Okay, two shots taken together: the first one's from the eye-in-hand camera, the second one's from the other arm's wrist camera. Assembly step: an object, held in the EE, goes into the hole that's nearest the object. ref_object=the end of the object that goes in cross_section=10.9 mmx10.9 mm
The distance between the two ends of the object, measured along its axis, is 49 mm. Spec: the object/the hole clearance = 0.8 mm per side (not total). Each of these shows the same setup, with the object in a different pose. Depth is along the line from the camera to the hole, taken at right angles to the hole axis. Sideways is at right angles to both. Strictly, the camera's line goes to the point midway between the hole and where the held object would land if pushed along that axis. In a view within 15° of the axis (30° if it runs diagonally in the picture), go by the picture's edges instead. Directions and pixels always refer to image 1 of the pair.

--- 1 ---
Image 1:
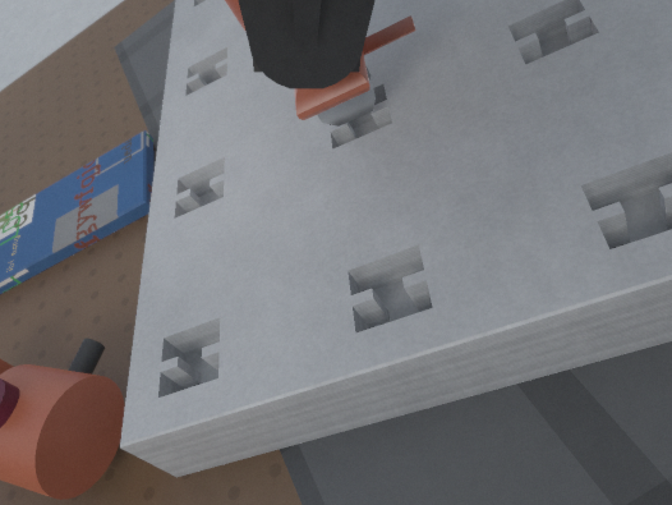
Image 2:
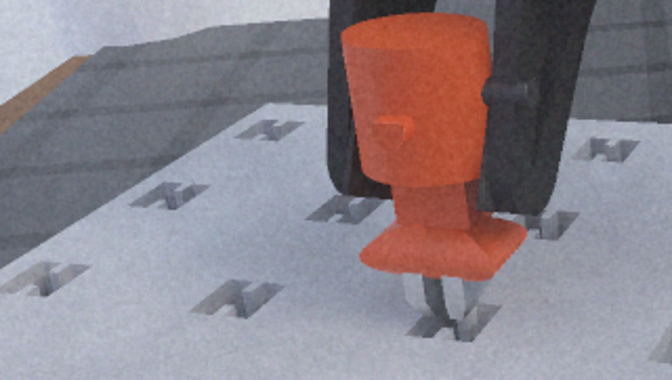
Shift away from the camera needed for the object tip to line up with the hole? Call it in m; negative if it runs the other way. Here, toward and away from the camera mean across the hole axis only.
0.000
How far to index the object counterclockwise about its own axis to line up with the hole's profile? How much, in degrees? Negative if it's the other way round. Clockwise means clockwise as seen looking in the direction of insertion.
0.0
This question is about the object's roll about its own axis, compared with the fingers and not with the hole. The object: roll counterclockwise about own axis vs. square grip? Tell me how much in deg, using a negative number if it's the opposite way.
3.8
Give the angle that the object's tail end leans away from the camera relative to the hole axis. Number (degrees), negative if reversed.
-0.1
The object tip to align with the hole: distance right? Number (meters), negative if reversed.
0.000

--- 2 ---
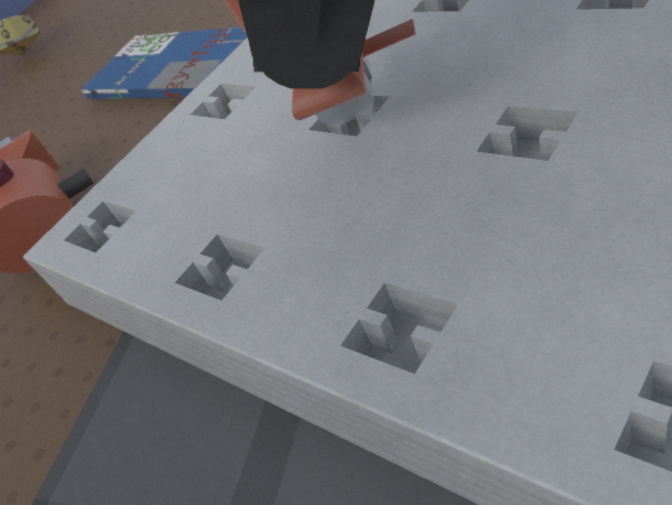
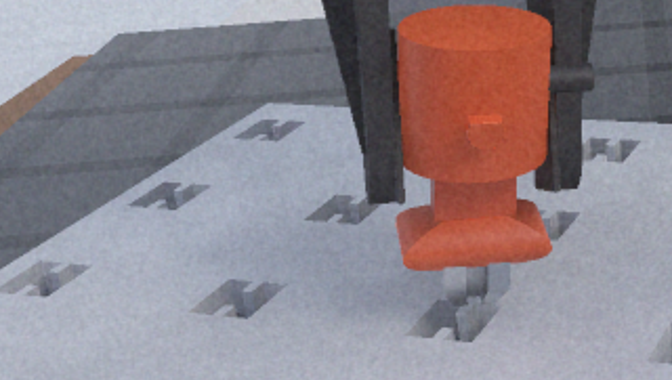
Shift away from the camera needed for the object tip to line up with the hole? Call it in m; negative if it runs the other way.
0.004
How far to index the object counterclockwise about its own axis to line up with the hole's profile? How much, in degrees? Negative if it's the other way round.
-33.6
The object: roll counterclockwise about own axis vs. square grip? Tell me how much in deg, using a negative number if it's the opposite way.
0.0
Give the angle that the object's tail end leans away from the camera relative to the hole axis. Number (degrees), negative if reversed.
-5.1
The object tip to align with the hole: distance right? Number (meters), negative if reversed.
-0.001

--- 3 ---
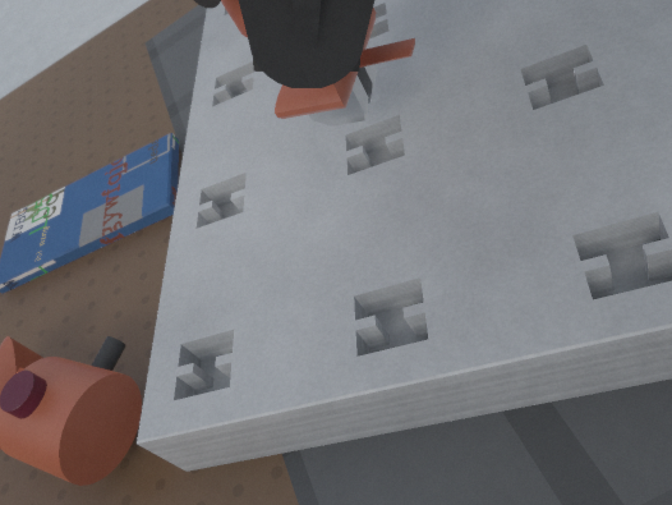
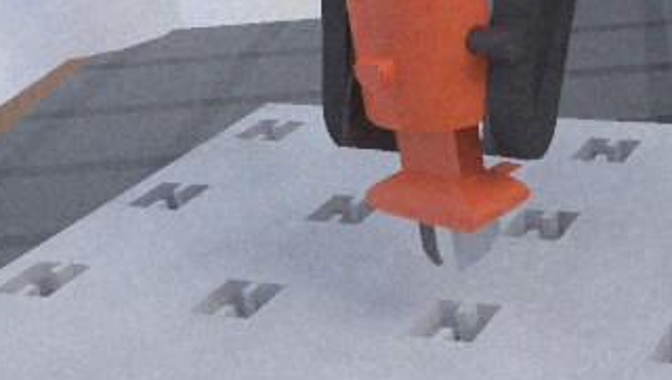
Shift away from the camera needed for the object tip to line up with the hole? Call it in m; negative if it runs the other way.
0.002
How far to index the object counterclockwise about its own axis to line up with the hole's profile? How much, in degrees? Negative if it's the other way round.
17.0
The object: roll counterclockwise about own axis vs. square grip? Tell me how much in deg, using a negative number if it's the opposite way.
-17.0
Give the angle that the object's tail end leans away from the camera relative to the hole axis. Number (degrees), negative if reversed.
1.1

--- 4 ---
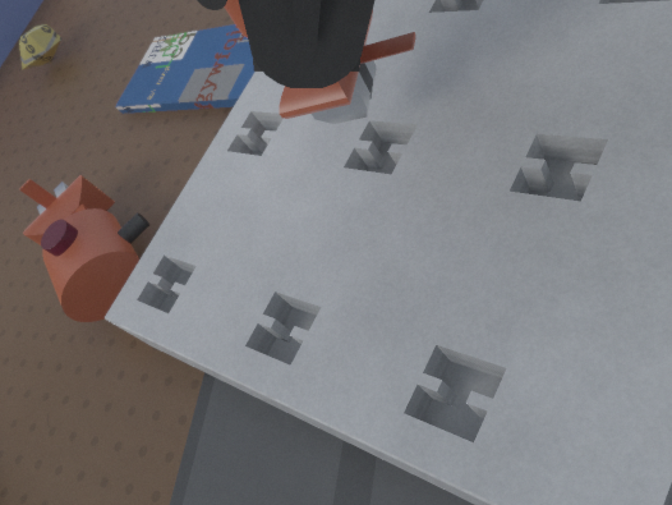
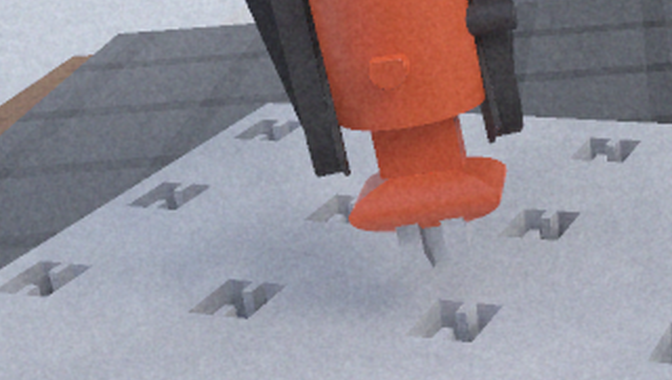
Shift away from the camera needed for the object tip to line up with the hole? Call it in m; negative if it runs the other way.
0.000
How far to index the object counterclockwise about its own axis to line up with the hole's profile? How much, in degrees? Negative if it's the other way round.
-20.2
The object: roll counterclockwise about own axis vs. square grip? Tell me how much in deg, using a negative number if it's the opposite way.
-13.8
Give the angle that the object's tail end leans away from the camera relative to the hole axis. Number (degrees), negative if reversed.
2.4
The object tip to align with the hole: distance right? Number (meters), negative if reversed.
0.000

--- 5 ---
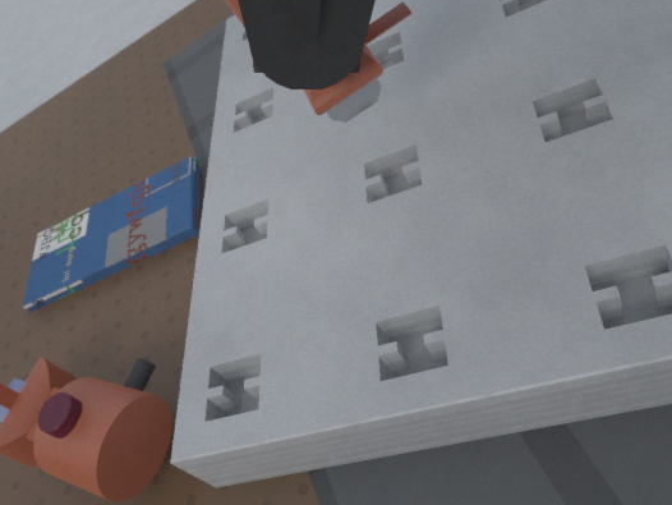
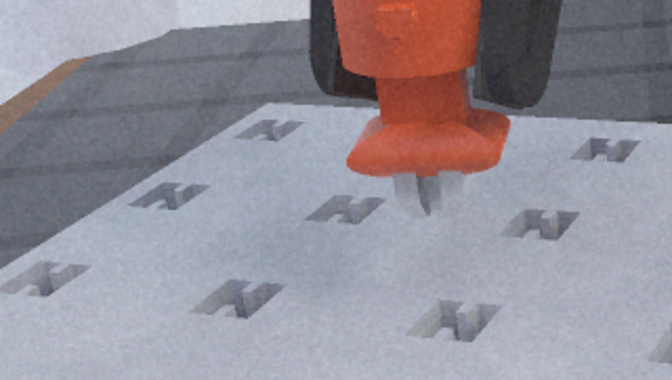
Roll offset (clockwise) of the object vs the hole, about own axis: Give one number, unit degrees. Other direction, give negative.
-16.6
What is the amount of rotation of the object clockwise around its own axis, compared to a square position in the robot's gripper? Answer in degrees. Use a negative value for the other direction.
-16.6
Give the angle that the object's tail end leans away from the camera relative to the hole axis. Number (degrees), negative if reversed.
-0.8
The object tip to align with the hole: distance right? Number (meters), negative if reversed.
-0.001

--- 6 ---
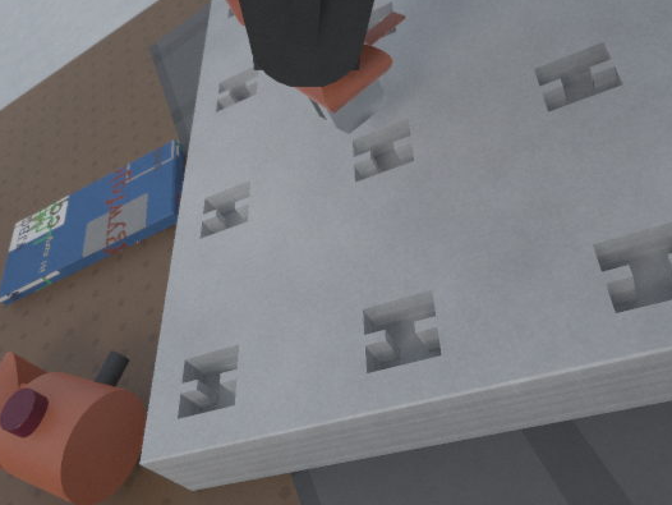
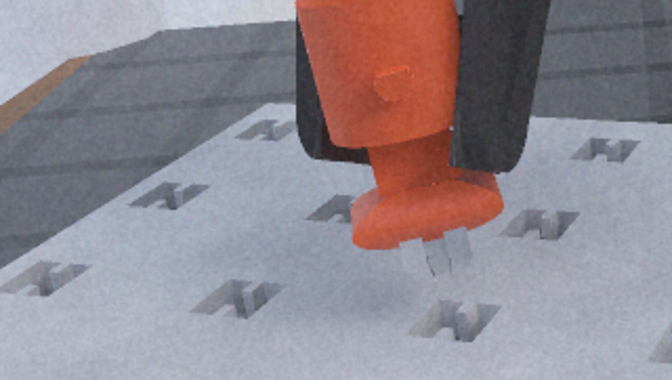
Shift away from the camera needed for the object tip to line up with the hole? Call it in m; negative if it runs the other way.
-0.001
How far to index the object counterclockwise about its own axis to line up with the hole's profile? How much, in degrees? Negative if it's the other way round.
-31.5
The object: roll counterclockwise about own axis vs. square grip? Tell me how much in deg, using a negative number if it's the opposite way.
31.5
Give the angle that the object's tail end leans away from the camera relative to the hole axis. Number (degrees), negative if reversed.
5.6
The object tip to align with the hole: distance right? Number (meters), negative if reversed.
0.001
